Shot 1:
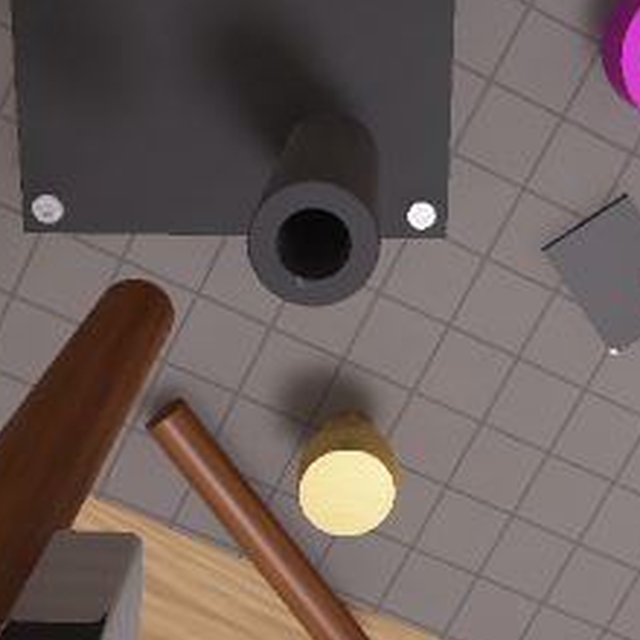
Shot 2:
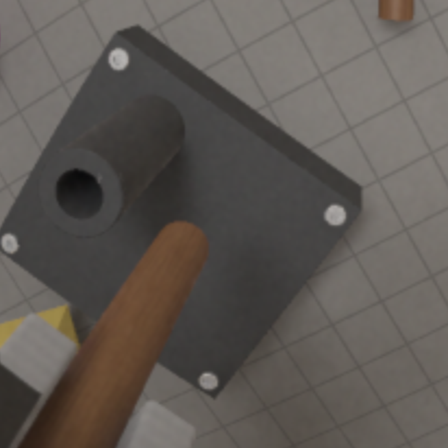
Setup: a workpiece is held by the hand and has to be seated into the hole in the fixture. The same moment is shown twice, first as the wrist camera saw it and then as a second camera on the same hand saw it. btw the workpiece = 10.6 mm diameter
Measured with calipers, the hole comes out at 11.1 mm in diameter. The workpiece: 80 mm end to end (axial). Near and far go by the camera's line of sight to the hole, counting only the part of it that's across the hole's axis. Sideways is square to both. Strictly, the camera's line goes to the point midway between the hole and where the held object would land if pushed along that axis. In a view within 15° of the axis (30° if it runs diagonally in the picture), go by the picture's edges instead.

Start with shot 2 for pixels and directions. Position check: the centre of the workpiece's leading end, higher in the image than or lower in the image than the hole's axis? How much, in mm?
8.1 mm lower
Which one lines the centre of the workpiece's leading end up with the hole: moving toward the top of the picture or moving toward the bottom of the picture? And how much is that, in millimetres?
8.1 mm up
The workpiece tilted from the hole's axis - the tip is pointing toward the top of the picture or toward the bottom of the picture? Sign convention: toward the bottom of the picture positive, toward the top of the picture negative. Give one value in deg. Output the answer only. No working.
0
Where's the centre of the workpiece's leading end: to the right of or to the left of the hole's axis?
right
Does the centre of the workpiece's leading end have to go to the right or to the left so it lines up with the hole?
left
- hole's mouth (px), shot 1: (313, 244)
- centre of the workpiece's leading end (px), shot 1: (135, 315)
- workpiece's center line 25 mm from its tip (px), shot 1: (88, 391)
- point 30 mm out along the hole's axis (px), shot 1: (298, 316)
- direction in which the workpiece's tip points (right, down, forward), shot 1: [-0.08, -0.22, 0.97]
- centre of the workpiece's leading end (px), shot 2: (182, 246)
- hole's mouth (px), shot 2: (79, 194)
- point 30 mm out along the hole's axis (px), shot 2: (22, 246)
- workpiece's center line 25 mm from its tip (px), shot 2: (150, 301)
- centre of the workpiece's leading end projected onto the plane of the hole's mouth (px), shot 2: (191, 232)
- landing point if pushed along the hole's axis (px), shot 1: (148, 295)
